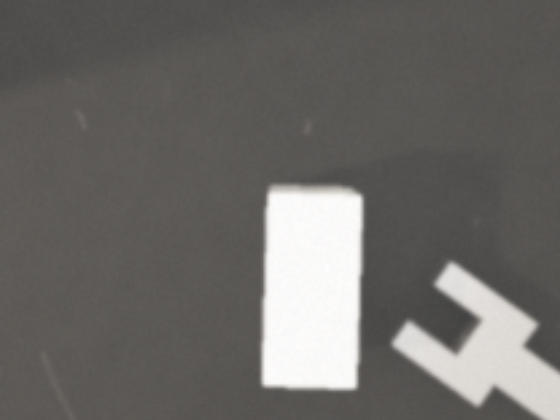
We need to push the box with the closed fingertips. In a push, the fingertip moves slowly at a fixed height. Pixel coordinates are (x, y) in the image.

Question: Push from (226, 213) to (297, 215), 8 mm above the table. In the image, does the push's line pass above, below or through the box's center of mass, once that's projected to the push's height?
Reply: Above it

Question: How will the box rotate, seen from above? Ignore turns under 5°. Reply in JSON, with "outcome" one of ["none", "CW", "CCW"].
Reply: {"outcome": "CW"}
